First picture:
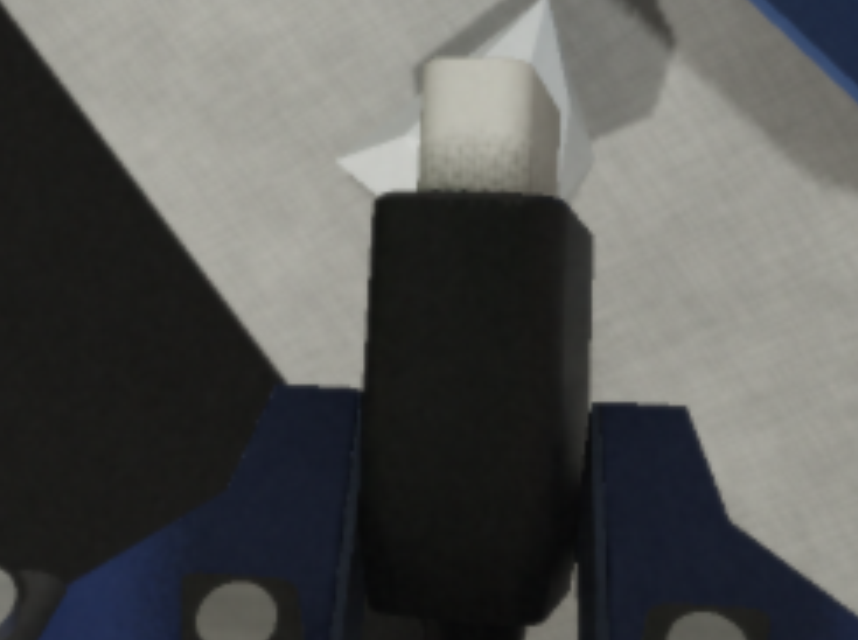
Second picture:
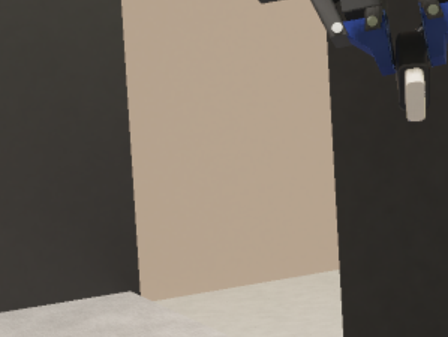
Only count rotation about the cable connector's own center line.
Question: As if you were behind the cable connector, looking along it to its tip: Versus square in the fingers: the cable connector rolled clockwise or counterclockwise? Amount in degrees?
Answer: counterclockwise, 9.4°

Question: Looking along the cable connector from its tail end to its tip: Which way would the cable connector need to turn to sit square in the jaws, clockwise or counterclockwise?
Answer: clockwise

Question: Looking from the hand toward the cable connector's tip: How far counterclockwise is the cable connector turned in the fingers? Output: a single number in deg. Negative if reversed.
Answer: +9.4
